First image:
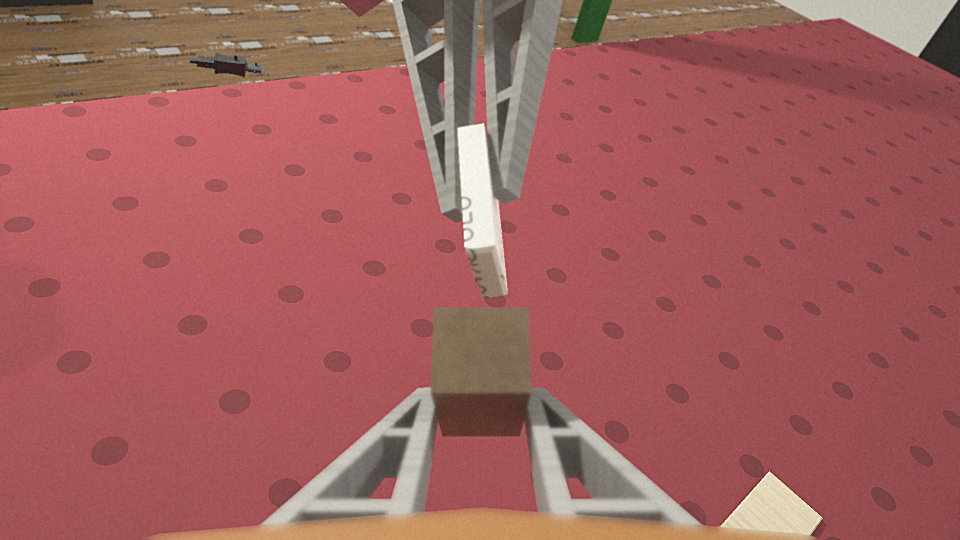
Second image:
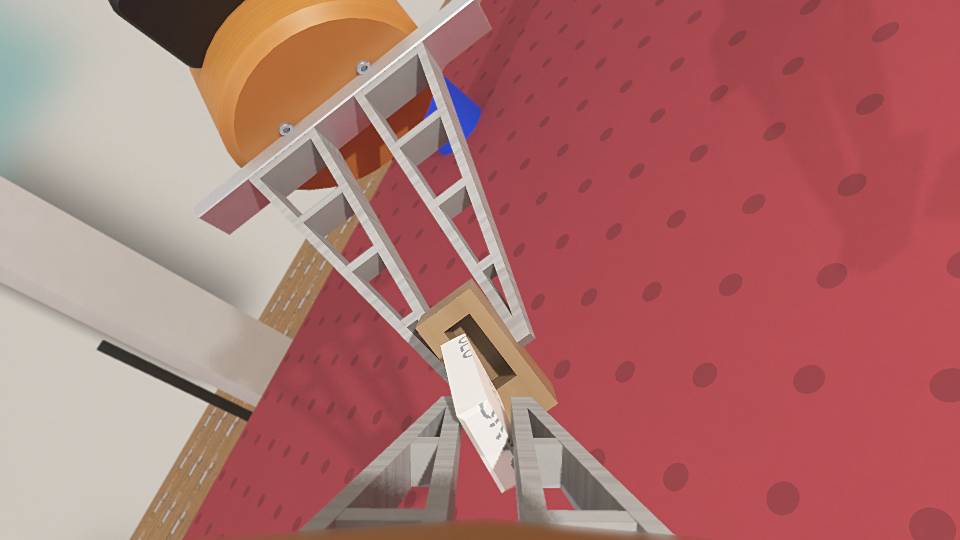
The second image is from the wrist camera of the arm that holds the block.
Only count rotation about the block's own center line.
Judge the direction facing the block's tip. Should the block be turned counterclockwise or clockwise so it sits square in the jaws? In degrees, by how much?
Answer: counterclockwise, 27.2°
